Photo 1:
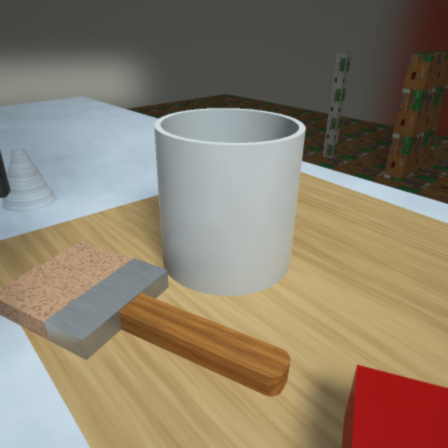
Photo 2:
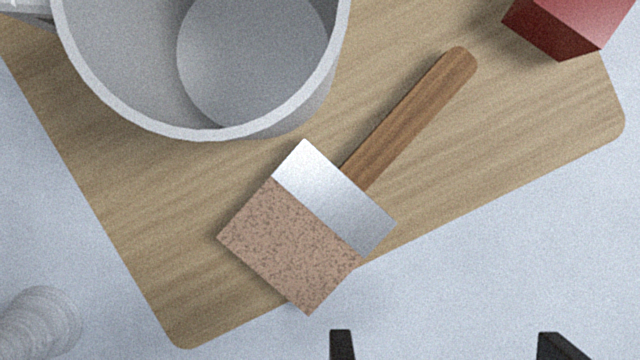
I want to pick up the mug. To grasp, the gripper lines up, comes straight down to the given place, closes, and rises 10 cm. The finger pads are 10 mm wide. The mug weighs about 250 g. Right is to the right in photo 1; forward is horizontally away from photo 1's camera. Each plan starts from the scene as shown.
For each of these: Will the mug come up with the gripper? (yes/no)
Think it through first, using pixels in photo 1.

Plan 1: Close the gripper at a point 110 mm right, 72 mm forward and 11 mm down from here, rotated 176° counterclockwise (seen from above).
Open fingertips: (238, 171) and (265, 223)
Their height above the table: 63 mm
Way in: clear.
The fingers overlap it by 29 mm from their tips.
Width at the pads: 4 mm
Once gripped, the pads press on it about 10° from head-on.
Weight: about 250 g
Center of mass: (226, 202), 48 mm horizontally from the middle of where it's gripped
The pads can hold that.
Answer: yes

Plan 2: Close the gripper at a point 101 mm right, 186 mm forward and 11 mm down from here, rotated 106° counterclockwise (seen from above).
Open fingertips: (191, 141) and (267, 131)
Their height above the table: 64 mm
Way in: clear.
The fingers overlap it by 17 mm from their tips.
They meet a corner or a slope.
That's too steep for friction to hold.
Answer: no

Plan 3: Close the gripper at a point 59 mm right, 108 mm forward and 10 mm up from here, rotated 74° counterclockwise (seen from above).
Open fingertips: (105, 133) and (221, 137)
Their height above the table: 84 mm
Way in: clear.
The fingers overlap it by 8 mm from their tips.
Width at the pads: 4 mm
Once gripped, the pads press on it head-on.
Weight: about 250 g
Center of mass: (226, 202), 41 mm horizontally from the middle of where it's gripped
The pads can hold that.
Answer: yes
